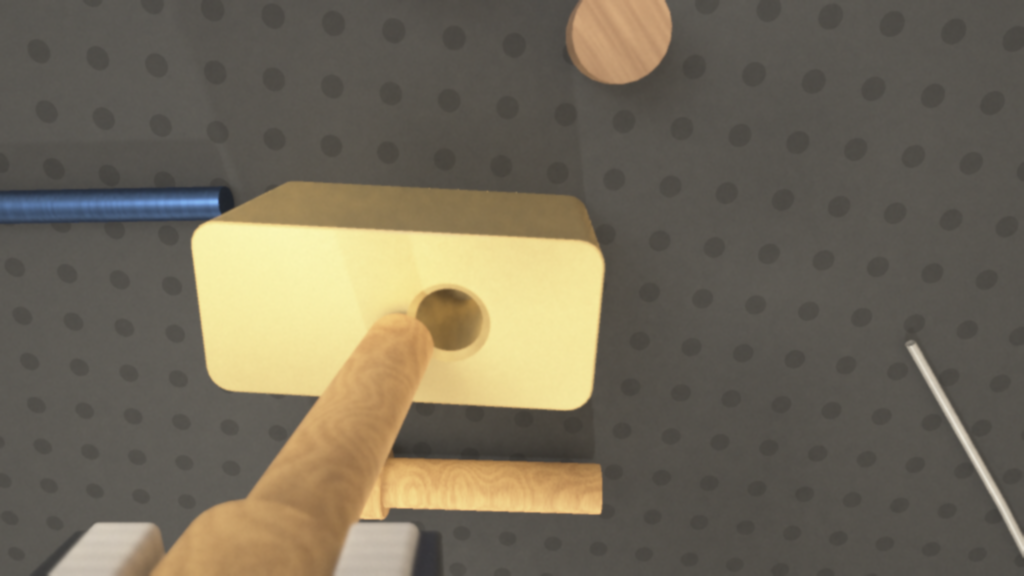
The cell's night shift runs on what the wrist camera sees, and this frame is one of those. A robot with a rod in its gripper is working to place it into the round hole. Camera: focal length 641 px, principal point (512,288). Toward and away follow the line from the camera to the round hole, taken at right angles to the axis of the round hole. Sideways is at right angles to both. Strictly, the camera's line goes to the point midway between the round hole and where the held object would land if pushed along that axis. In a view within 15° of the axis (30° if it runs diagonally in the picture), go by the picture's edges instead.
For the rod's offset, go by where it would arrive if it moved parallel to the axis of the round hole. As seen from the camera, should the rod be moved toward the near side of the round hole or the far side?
near
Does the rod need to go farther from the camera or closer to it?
Closer to the camera, by 7 mm.
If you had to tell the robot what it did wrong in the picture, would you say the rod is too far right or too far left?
I'd say it's too far left.
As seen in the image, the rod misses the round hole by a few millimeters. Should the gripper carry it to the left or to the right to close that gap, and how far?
To the right, 8 mm
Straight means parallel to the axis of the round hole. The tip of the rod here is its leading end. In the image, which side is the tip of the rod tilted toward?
Right
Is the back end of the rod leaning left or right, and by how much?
Left, 2°
